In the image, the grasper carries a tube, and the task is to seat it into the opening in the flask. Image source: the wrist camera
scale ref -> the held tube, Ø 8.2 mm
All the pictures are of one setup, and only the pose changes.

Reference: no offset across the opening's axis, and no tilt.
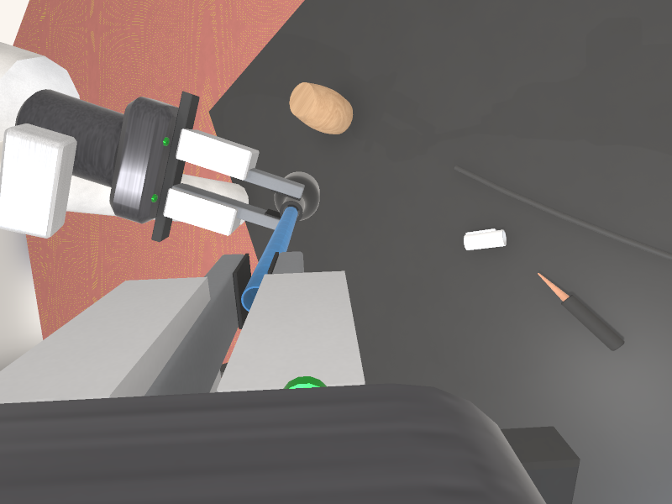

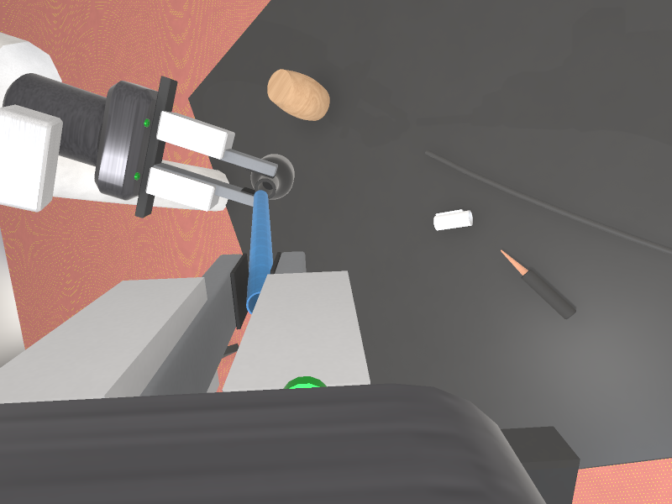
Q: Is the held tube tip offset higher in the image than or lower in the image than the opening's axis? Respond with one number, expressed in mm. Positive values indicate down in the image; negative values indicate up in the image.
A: 0
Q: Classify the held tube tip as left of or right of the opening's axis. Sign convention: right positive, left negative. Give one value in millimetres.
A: 0
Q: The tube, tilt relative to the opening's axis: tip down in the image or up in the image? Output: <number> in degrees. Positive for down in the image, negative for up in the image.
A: -4
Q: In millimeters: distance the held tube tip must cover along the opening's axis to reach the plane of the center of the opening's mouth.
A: Hard to tell when looking along the axis: roughly 23 to 50 mm. A look from the side would settle it.

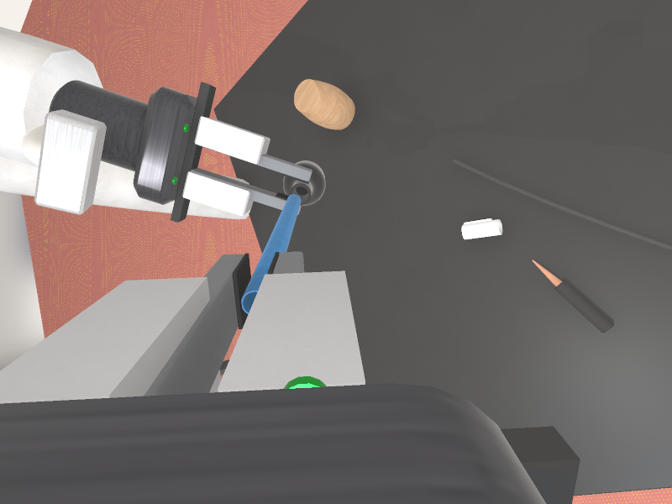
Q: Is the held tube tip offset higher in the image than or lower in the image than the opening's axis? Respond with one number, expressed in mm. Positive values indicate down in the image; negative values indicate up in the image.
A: 0
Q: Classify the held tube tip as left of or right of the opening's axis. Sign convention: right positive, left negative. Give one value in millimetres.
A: -3
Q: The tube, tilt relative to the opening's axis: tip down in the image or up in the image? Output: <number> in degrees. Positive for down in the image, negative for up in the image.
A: -4
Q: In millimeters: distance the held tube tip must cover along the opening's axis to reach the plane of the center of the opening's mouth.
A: Hard to tell when looking along the axis: roughly 19 to 45 mm. A look from the side would settle it.

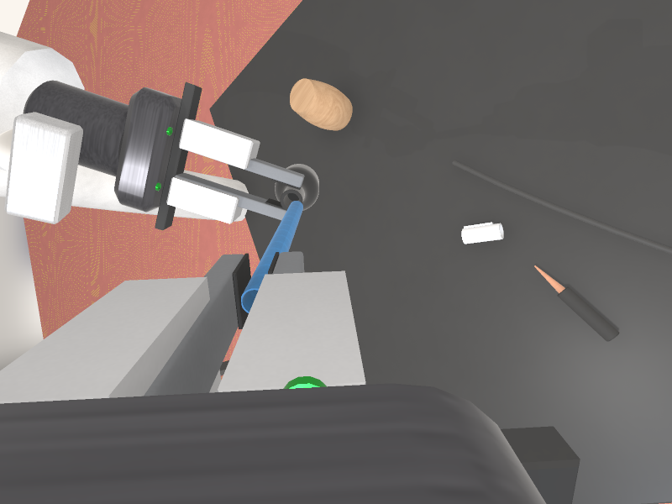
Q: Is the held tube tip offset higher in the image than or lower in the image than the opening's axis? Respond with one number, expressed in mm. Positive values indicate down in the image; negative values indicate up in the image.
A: 2
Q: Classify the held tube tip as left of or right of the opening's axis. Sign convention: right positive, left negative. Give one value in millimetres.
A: 4
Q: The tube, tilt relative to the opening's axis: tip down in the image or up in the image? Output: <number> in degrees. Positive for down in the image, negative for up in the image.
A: -2
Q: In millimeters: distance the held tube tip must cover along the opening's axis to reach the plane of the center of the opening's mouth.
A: Hard to tell when looking along the axis: roughly 5 to 30 mm. A look from the side would settle it.

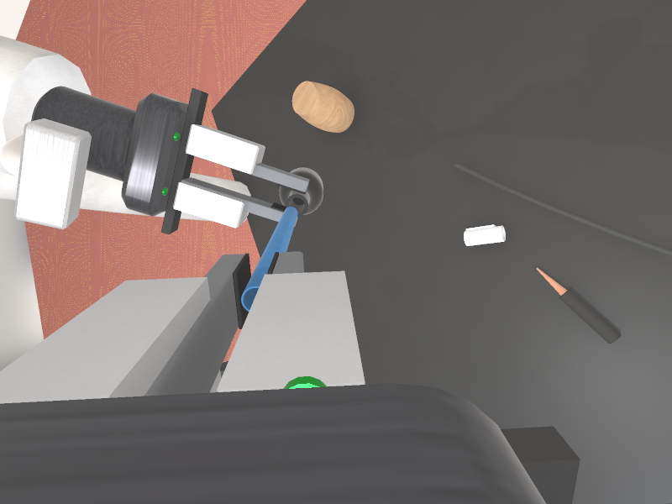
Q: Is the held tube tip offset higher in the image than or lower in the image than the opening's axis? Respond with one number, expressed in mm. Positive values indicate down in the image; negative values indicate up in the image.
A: 3
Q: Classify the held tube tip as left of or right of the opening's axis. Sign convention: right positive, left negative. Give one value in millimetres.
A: -3
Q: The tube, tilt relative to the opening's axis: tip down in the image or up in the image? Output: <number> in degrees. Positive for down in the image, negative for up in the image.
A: 0
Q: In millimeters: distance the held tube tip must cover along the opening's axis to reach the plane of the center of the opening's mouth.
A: Hard to tell when looking along the axis: roughly 5 to 31 mm. A look from the side would settle it.

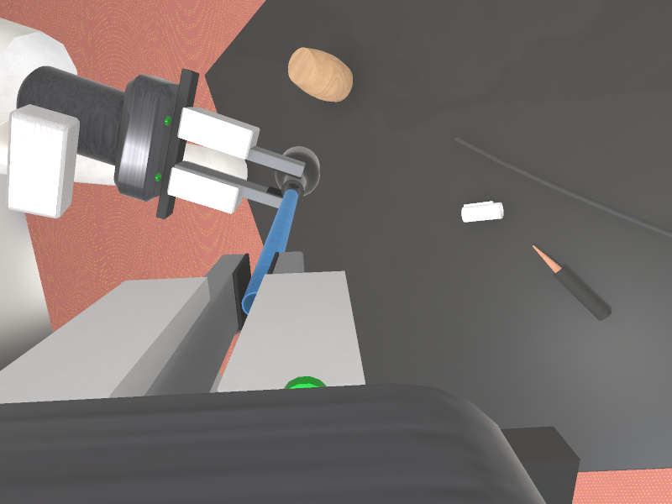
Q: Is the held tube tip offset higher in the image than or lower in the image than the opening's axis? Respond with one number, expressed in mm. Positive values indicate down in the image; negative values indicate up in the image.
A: 0
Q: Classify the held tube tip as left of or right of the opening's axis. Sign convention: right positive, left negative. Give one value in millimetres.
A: 0
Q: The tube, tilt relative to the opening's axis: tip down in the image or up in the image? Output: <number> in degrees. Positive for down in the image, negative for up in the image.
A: 0
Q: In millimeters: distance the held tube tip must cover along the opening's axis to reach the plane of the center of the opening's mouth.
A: Hard to tell when looking along the axis: roughly 6 to 31 mm. A look from the side would settle it.

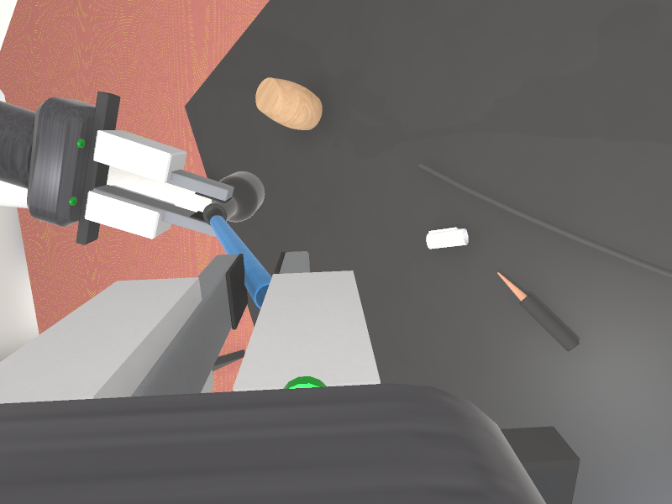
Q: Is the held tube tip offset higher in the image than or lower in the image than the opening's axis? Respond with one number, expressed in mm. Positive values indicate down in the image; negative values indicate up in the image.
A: 2
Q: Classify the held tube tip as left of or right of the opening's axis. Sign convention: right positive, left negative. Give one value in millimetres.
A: 3
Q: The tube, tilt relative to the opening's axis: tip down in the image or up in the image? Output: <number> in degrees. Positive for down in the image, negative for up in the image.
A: 3
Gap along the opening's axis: 7 mm

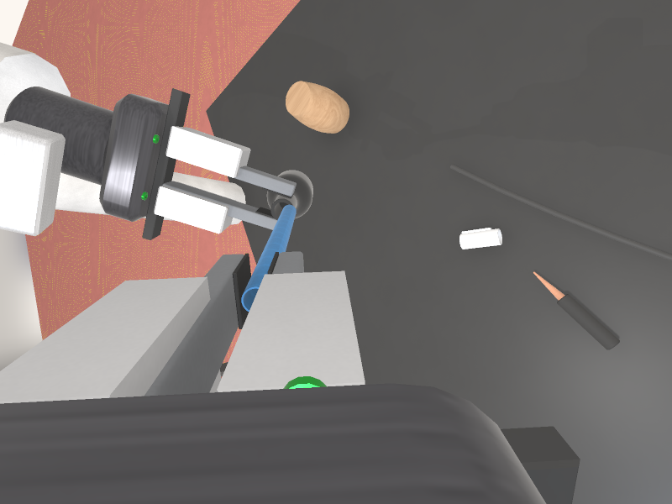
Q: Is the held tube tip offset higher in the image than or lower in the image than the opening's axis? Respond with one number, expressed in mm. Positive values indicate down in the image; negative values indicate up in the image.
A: 0
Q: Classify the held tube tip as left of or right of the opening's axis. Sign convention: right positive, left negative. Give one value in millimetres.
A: 4
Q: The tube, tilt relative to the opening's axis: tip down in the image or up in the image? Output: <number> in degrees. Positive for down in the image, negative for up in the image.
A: -1
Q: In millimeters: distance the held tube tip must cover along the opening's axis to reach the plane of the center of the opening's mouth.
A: Hard to tell when looking along the axis: roughly 0 to 21 mm. A look from the side would settle it.
